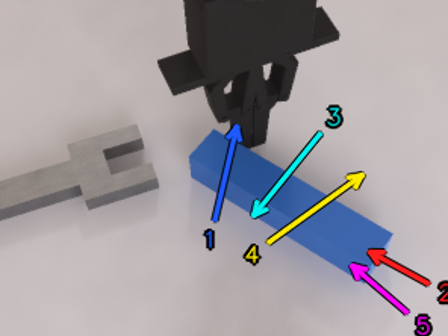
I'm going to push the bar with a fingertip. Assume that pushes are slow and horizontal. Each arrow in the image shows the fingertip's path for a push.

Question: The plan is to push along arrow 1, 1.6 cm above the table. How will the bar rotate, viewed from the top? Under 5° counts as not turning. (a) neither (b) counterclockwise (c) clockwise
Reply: c
